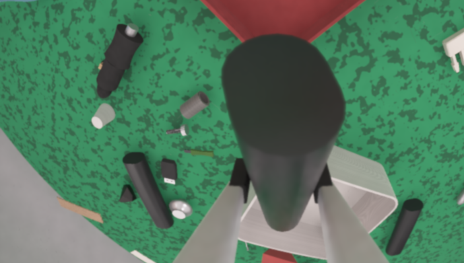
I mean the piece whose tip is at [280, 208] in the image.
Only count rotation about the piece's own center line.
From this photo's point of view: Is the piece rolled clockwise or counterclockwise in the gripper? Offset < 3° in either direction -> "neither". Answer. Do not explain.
counterclockwise
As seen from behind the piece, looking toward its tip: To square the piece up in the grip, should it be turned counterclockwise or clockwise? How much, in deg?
clockwise, 17°
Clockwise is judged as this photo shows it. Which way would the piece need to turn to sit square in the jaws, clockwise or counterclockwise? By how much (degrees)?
clockwise, 17°
